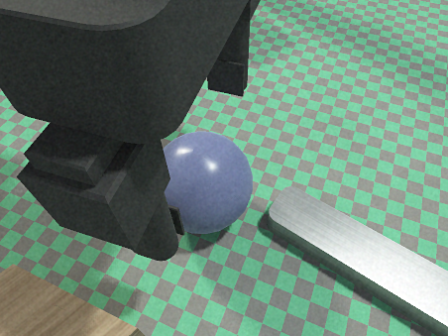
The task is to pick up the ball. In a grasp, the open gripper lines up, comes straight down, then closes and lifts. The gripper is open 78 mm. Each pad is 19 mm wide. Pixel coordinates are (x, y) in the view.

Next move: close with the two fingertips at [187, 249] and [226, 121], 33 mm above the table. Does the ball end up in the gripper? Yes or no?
Yes
